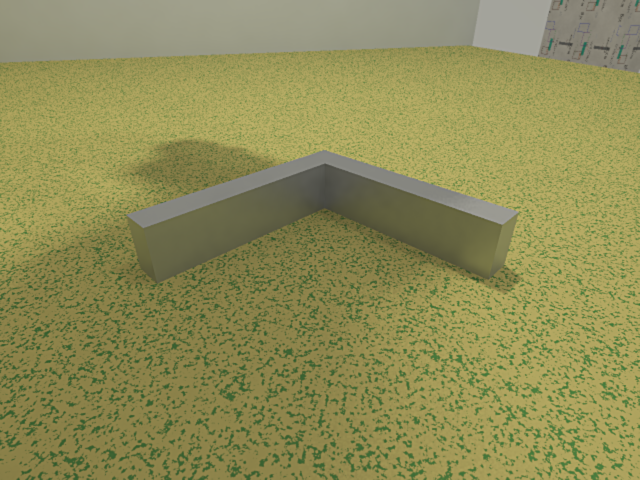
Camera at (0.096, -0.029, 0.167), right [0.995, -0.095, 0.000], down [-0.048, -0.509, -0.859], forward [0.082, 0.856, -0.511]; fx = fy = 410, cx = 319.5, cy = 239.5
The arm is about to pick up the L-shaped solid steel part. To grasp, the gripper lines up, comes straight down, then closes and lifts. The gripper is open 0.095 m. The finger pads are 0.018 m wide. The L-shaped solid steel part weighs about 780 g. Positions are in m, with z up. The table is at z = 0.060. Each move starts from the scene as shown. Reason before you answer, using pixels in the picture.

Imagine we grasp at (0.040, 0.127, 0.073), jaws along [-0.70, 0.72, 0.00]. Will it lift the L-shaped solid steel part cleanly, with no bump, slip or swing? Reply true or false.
Open fingertips: (104, 216) and (226, 294)
Their height above the table: 0.013 m
Way in: clear.
The fingers overlap it by 0.014 m from their tips.
Width at the pads: 0.016 m
Once gripped, the pads press on it head-on.
Weight: about 780 g
Center of mass: (323, 207), 0.083 m horizontally from the middle of where it's gripped
That's more twist than the pads can resist.
Answer: false

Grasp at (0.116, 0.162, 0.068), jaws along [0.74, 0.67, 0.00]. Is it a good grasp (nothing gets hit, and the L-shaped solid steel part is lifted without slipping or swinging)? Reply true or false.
Open fingertips: (253, 249) and (377, 187)
Their height above the table: 0.008 m
Way in: clear.
The fingers overlap it by 0.019 m from their tips.
Width at the pads: 0.015 m
Once gripped, the pads press on it head-on.
Weight: about 780 g
Center of mass: (323, 207), 0.029 m horizontally from the middle of where it's gripped
The pads can hold that.
Answer: true

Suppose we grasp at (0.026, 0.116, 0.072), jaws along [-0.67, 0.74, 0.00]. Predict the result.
Open fingertips: (69, 230) and (176, 323)
Their height above the table: 0.012 m
Way in: clear.
Between the pads: nothing. They close 0.004 m to the side of it.
Answer: The fingers miss it, and close on air.

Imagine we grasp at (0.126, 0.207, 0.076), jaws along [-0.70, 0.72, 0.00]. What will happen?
Open fingertips: (276, 152) and (399, 189)
Their height above the table: 0.016 m
Way in: a finger hits the L-shaped solid steel part at (392, 175).
Answer: A finger hits the L-shaped solid steel part on the way in.

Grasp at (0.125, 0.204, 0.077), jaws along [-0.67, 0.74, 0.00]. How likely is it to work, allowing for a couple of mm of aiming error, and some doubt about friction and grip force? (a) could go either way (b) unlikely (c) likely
Open fingertips: (278, 153) and (397, 192)
Their height above the table: 0.017 m
Way in: a finger hits the L-shaped solid steel part at (390, 178).
Answer: b
